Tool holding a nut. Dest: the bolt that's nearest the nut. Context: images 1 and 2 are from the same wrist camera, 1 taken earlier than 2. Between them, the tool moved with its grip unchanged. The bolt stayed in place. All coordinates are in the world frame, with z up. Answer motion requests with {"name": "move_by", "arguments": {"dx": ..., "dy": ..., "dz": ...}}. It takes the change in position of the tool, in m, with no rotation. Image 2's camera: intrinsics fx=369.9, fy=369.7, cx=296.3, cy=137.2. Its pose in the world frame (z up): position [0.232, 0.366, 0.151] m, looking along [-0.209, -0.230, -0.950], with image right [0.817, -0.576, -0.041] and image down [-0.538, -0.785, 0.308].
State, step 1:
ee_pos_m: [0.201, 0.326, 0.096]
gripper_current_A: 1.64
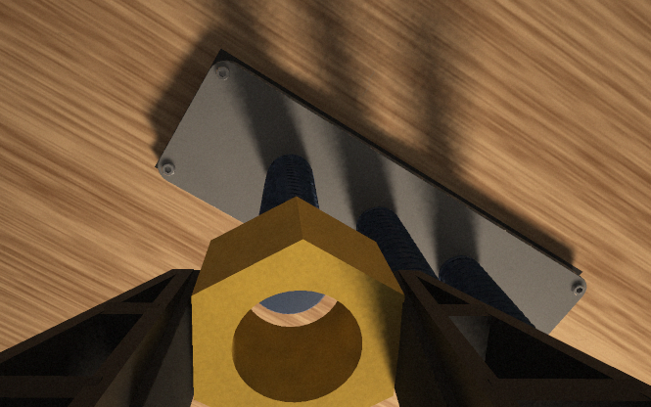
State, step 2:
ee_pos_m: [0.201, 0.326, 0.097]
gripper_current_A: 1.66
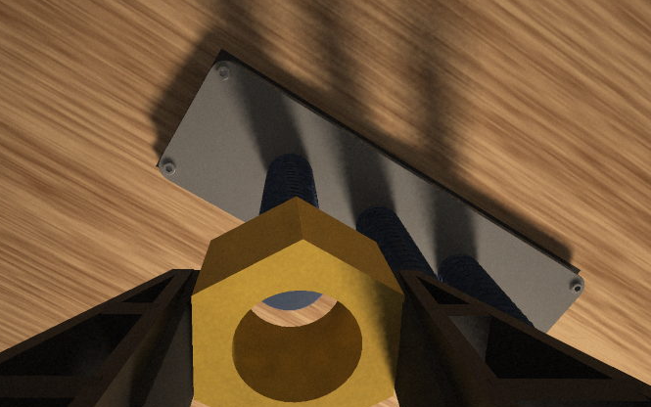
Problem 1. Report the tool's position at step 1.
[0.201, 0.326, 0.096]
